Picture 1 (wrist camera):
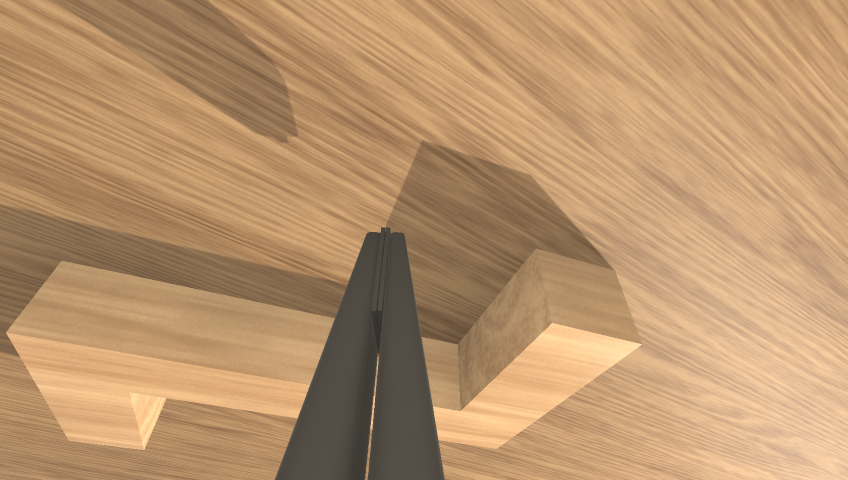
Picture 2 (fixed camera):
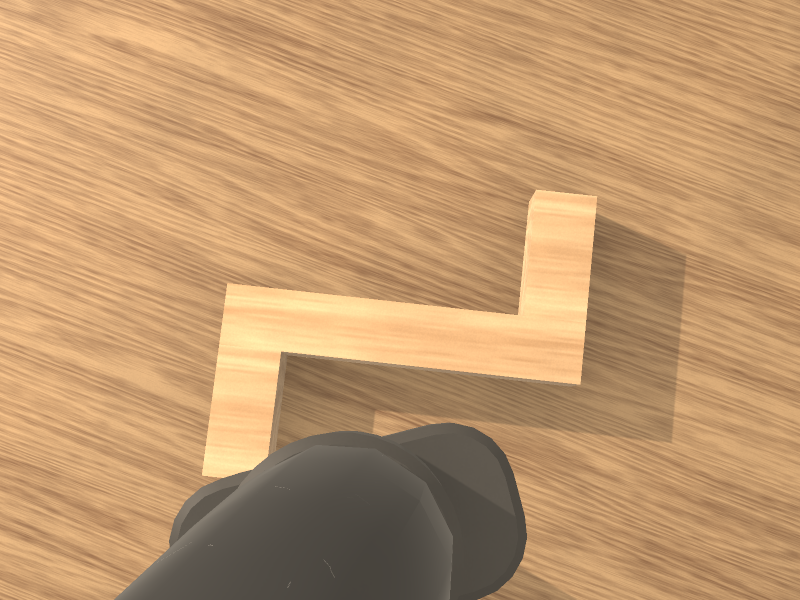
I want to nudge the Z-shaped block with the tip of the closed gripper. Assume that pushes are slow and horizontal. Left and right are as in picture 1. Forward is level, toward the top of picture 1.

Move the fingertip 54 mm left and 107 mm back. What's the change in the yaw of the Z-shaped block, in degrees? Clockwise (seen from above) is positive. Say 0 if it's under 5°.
0

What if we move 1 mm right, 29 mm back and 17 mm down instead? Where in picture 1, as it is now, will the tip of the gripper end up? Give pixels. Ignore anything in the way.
[399, 274]

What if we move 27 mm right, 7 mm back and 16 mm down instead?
[493, 227]

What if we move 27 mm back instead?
[393, 318]

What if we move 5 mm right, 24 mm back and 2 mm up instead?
[410, 318]

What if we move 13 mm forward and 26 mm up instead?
[373, 314]

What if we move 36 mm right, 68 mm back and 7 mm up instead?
[506, 406]
